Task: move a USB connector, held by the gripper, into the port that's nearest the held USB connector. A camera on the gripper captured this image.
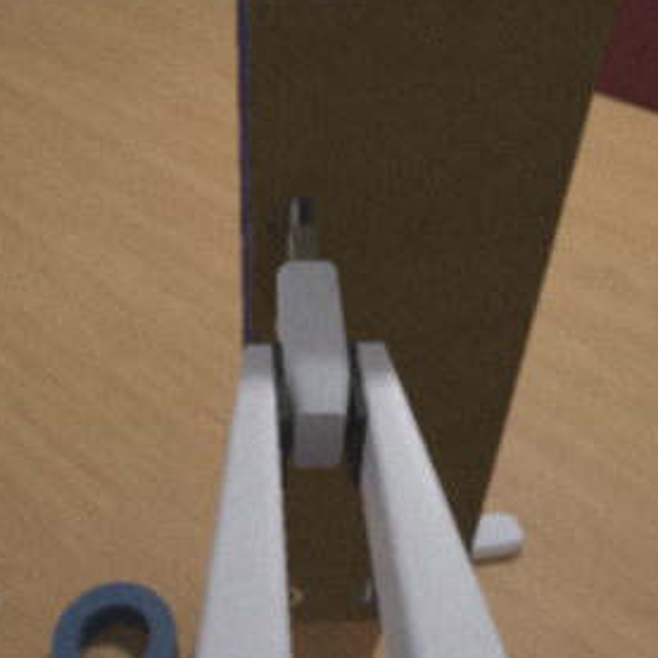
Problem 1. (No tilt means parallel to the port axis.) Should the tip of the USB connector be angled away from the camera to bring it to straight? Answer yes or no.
yes
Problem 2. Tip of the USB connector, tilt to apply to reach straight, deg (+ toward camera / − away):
-6°
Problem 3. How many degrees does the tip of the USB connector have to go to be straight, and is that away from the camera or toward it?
6°, away from the camera
